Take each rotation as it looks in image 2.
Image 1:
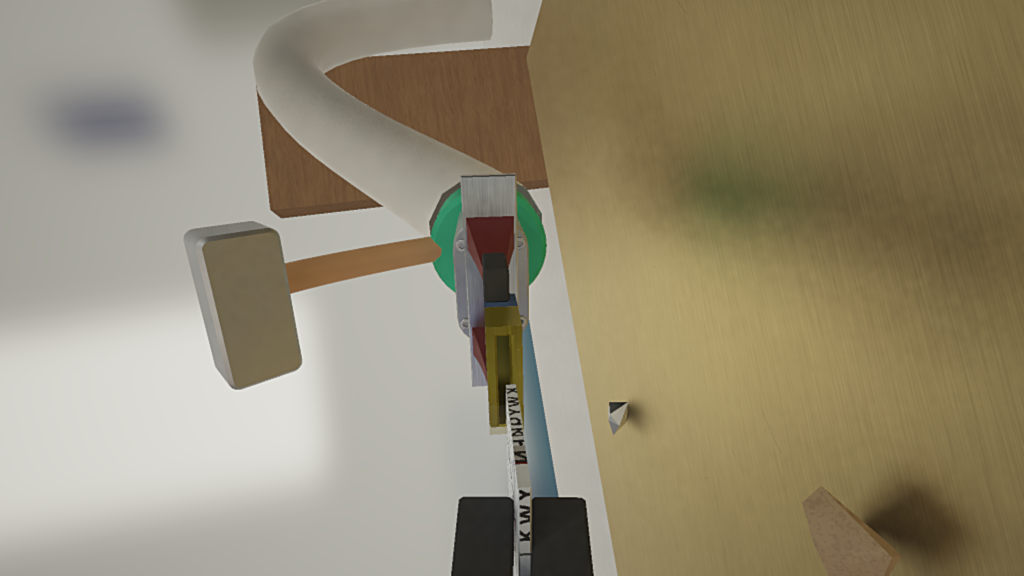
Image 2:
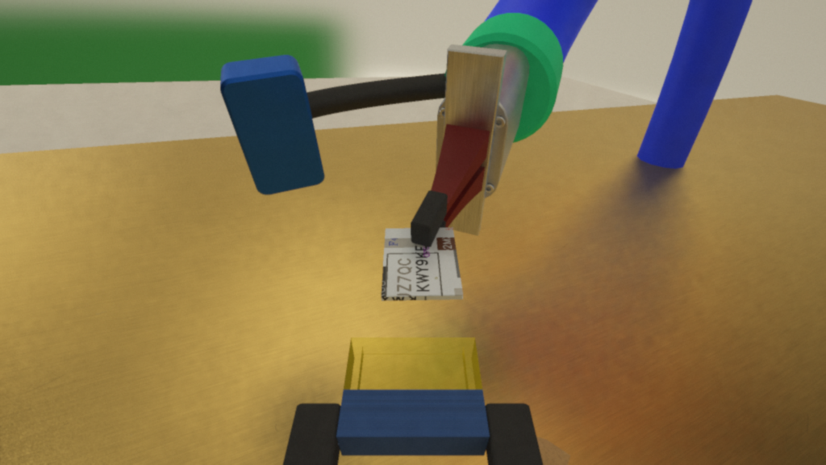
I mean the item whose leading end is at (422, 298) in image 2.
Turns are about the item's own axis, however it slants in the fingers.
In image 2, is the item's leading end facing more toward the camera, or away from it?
toward
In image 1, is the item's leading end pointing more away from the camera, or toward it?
away
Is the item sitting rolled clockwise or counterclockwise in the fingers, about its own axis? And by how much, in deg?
0°
